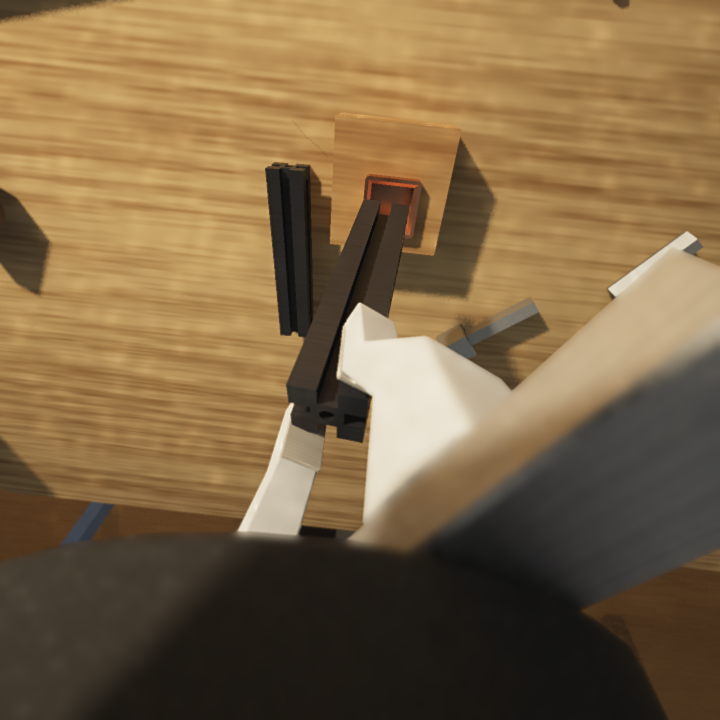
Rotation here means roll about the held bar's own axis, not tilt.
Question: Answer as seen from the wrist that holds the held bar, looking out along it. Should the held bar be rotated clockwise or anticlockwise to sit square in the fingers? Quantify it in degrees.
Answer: clockwise, 26°
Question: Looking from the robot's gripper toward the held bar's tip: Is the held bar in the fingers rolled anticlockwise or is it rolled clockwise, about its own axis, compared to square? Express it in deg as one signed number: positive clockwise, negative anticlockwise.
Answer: -26
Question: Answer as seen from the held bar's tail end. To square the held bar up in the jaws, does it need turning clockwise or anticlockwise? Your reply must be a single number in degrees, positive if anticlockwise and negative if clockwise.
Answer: -26
